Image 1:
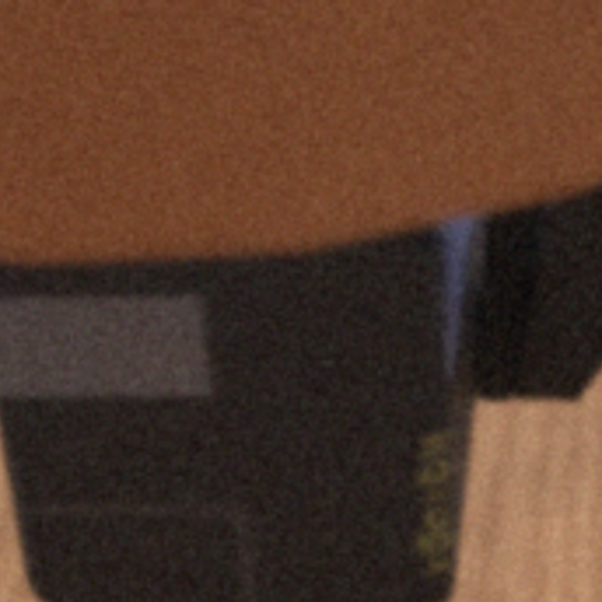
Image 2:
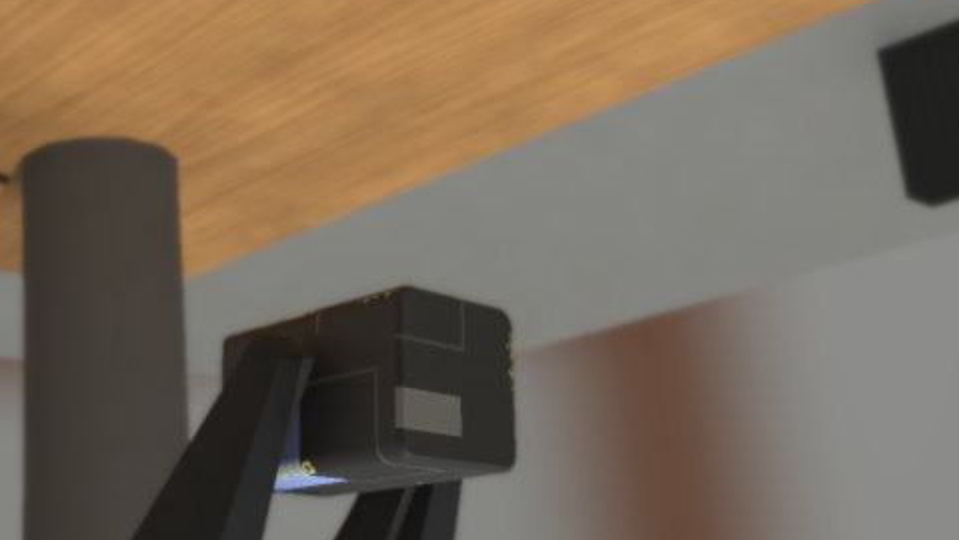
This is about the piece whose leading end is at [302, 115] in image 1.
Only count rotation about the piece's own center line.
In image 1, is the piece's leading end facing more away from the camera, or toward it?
Away

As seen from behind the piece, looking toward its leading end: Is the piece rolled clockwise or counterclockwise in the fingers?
Counterclockwise

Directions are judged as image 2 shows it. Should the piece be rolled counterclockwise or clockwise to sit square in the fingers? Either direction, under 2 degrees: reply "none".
Counterclockwise

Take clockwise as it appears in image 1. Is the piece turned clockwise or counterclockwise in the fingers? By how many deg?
Counterclockwise, 4 degrees
